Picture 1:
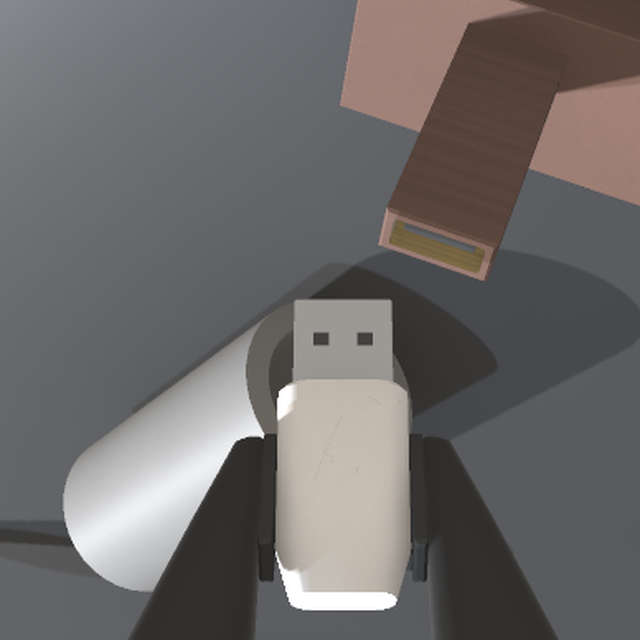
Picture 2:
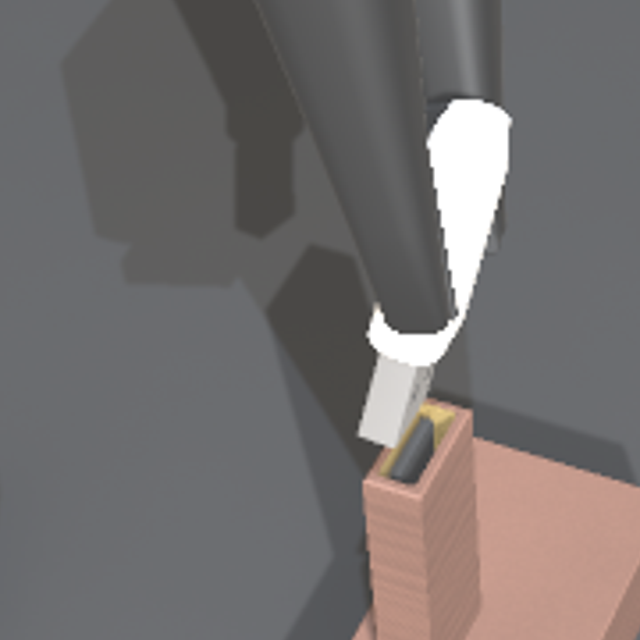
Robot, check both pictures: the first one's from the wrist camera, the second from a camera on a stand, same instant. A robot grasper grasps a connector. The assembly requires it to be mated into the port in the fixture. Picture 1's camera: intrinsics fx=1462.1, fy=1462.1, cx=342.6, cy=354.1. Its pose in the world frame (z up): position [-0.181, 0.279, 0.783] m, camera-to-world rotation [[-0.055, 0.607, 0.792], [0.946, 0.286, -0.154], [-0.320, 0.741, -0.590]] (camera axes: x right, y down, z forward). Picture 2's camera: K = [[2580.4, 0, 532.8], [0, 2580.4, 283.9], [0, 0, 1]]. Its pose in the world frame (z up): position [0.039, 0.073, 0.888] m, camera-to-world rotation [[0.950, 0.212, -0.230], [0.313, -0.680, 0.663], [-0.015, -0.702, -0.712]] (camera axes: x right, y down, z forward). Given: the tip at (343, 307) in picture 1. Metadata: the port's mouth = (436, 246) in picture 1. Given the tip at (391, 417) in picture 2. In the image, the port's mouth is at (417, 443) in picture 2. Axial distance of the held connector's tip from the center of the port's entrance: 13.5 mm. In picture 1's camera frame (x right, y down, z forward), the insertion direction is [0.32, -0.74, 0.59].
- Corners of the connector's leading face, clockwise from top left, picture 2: (388, 386), (425, 399), (394, 450), (356, 436)

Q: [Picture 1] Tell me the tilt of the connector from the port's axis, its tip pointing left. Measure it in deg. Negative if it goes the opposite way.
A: 21
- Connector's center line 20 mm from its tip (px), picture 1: (343, 455)

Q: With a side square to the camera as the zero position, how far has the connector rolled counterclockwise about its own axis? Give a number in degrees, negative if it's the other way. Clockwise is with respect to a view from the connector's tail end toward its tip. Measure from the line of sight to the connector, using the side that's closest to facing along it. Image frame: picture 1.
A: 0

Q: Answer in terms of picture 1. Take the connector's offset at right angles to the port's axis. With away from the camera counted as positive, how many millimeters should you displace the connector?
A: -2.0 mm
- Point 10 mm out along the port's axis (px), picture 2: (413, 386)
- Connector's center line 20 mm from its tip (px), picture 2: (432, 268)

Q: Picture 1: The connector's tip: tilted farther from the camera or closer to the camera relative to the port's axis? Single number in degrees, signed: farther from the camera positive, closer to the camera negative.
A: -7

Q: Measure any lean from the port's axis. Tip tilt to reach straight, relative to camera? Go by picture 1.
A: 7° away from the camera.

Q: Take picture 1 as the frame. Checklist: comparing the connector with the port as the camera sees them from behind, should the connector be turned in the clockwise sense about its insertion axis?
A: Yes

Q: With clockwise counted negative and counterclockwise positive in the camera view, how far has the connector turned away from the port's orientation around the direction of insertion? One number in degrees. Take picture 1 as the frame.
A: +6°
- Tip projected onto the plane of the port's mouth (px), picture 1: (376, 232)
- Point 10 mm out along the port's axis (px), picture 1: (413, 302)
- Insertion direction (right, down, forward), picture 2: [0.02, 0.70, 0.71]
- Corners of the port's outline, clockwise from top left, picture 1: (394, 218), (486, 250), (478, 274), (388, 243)
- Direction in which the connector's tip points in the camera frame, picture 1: [0.00, -0.89, 0.46]
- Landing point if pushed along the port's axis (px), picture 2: (397, 495)

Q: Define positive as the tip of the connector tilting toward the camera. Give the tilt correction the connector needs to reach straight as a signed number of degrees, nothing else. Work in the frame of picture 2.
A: -14
